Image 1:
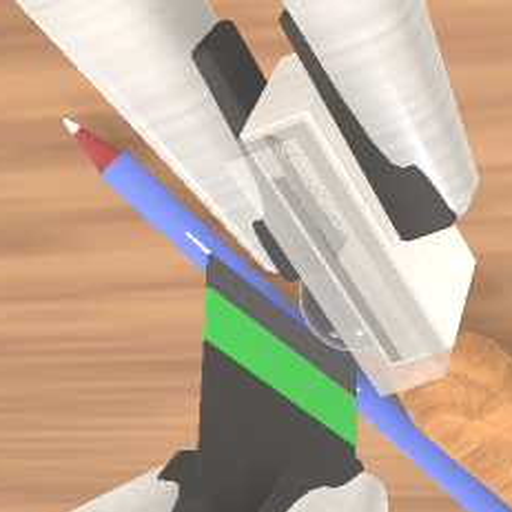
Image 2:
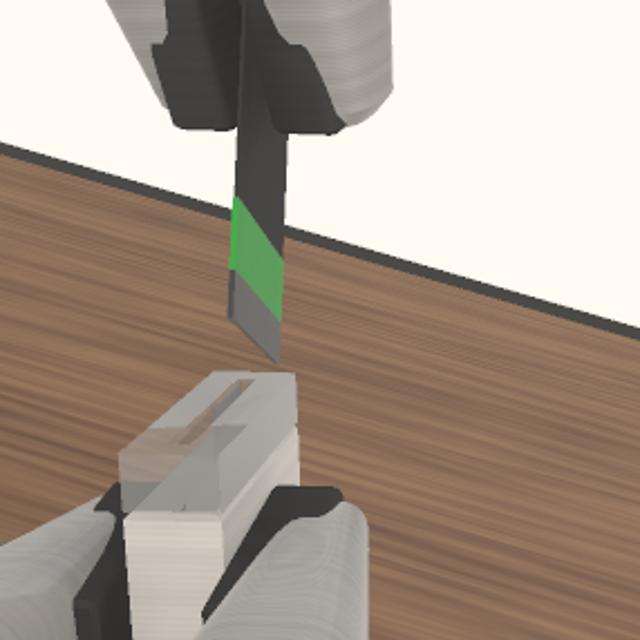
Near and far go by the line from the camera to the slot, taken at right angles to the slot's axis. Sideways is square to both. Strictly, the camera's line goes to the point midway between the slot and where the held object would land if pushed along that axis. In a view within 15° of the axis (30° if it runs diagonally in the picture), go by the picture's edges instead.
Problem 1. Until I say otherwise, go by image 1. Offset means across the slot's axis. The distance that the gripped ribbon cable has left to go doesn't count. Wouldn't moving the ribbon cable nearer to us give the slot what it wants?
Yes
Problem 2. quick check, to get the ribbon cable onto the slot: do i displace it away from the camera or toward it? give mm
toward the camera, 2.3 mm
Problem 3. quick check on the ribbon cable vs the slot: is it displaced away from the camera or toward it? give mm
away from the camera, 2.3 mm
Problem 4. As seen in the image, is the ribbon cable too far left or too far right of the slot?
Too far left
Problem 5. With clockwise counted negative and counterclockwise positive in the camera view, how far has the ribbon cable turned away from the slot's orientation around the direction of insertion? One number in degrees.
+3°
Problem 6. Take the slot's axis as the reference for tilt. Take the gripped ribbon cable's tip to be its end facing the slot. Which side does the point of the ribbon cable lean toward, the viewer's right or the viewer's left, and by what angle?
The viewer's left, 16°
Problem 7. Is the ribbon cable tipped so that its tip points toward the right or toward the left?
Its tip points toward the left.
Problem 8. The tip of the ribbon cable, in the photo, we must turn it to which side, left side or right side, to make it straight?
right
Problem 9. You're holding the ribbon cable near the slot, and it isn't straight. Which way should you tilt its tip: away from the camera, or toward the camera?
away
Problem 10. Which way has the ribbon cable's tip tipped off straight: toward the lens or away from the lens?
Toward the lens, by 15°.
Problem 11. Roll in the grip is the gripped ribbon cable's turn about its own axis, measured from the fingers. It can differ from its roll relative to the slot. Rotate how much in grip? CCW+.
-27°
